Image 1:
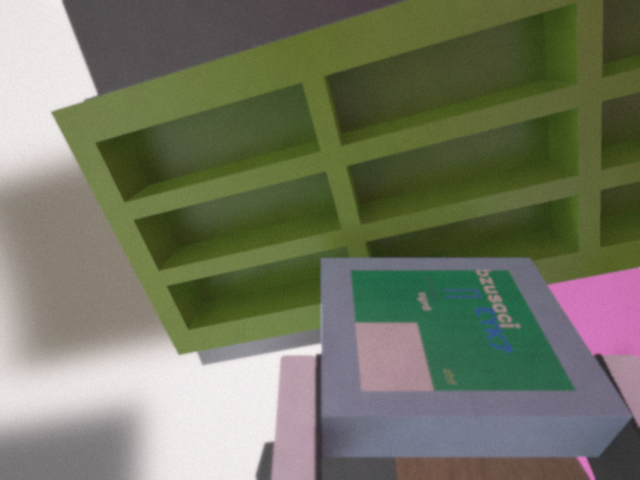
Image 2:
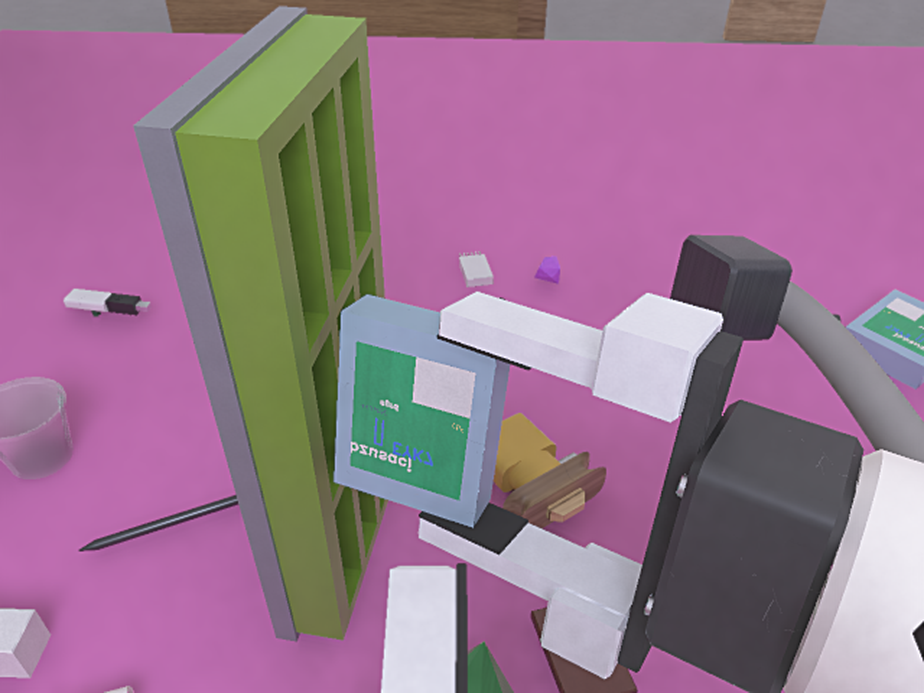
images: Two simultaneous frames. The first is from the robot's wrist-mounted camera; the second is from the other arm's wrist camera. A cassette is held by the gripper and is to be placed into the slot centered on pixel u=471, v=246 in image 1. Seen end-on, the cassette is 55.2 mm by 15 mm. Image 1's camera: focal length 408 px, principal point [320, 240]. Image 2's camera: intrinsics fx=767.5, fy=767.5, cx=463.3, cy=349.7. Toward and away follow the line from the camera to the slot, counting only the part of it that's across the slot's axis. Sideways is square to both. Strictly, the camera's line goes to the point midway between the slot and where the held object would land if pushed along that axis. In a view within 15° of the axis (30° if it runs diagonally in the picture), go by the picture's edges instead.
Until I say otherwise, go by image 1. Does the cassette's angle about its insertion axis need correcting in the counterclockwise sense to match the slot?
Yes.

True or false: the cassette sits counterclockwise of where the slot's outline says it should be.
False.
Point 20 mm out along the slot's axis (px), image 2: [395, 428]
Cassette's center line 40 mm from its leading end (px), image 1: [461, 415]
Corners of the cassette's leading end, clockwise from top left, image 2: [340, 311], [366, 294], [357, 457], [334, 481]
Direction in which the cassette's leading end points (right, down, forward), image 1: [0.00, -0.60, 0.80]
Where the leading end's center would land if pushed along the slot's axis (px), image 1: [416, 265]
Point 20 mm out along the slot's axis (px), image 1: [494, 283]
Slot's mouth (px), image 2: [331, 420]
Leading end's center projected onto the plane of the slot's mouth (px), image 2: [324, 386]
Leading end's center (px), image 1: [421, 278]
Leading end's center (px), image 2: [350, 390]
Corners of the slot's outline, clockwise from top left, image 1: [364, 241], [578, 194], [579, 251], [377, 292]
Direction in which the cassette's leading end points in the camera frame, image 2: [-0.93, -0.24, 0.28]

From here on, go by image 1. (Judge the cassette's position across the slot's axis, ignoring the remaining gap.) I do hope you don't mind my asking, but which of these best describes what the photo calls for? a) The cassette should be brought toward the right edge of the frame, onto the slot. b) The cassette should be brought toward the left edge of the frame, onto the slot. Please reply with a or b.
a

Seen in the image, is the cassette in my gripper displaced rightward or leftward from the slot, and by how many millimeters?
Leftward, 16 mm
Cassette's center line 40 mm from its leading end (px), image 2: [478, 427]

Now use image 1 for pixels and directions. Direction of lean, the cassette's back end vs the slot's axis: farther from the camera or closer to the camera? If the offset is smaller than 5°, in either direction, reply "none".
Farther

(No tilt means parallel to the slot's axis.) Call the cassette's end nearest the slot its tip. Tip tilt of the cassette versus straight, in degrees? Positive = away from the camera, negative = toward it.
-11°

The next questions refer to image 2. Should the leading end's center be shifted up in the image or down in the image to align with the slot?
Down

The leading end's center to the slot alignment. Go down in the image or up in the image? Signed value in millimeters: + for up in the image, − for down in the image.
-10
